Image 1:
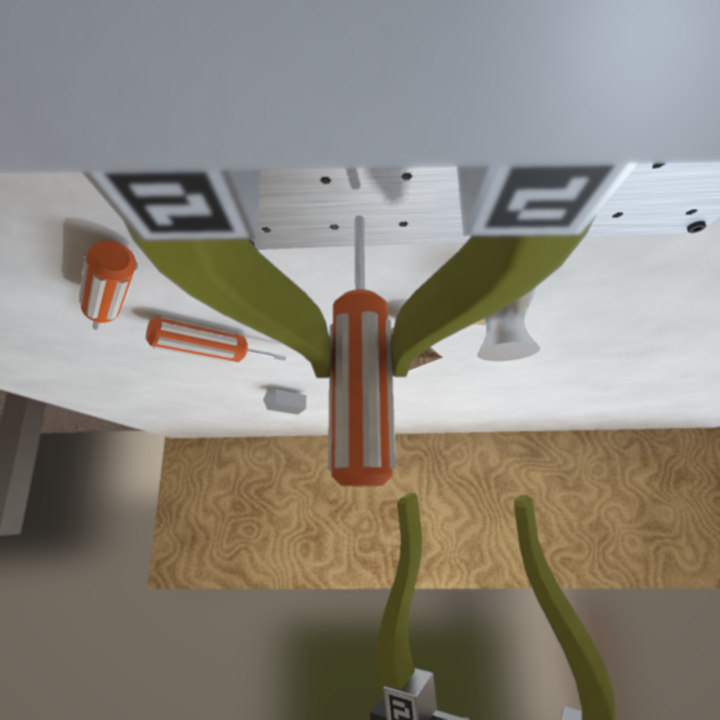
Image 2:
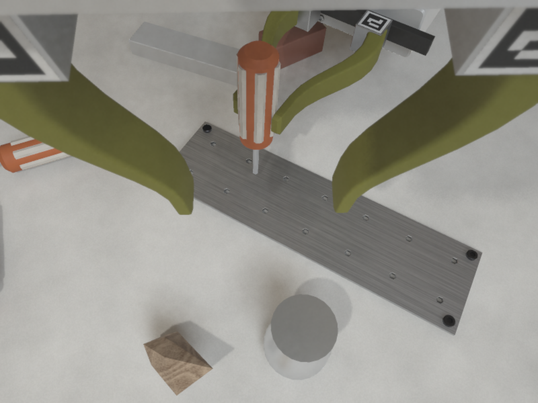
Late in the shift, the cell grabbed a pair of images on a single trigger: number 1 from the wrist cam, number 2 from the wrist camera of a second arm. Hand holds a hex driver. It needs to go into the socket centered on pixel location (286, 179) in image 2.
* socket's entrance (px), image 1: (406, 176)
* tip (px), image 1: (359, 217)
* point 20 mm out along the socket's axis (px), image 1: (409, 225)
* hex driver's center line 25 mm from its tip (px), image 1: (359, 277)
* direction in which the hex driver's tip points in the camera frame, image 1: [-0.01, -0.95, 0.30]
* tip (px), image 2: (255, 172)
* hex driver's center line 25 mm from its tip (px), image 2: (256, 148)
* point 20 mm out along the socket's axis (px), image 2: (288, 161)
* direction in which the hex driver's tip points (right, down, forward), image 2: [-0.03, 0.51, 0.86]
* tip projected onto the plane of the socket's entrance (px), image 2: (255, 179)
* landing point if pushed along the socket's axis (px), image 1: (359, 198)

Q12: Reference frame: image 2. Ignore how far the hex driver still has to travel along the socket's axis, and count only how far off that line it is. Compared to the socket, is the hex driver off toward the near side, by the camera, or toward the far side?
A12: Toward the near side, 2.2 mm.

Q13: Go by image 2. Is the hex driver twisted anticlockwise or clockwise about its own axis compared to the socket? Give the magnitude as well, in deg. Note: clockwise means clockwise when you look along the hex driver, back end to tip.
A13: Can't tell exactly from this view: somewhere between 19.0 degrees clockwise and 12.0 degrees anticlockwise. I'd look again from closer, or from another side.
